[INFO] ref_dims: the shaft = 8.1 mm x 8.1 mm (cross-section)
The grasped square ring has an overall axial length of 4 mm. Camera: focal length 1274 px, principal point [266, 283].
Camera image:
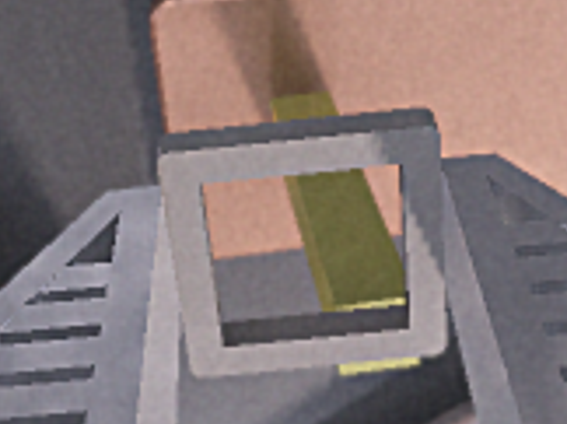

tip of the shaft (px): [378, 335]
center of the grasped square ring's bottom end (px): [306, 235]
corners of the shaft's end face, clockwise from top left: [335, 306], [416, 295], [418, 363], [340, 374]
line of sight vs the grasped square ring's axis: 32°
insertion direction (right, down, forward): [-0.11, -0.49, 0.86]
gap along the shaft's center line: 2 mm
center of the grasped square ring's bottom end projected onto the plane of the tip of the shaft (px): [303, 226]
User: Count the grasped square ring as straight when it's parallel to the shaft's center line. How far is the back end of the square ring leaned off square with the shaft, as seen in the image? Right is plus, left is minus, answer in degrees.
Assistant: -6°
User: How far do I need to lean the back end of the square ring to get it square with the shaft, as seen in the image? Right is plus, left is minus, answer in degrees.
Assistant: 6°
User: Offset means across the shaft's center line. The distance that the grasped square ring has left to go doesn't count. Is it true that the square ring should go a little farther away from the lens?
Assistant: Yes
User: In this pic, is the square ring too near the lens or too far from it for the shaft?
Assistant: Too near
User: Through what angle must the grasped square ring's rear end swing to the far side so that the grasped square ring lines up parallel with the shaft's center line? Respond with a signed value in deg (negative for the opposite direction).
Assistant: -3
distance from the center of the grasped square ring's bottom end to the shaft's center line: 15 mm
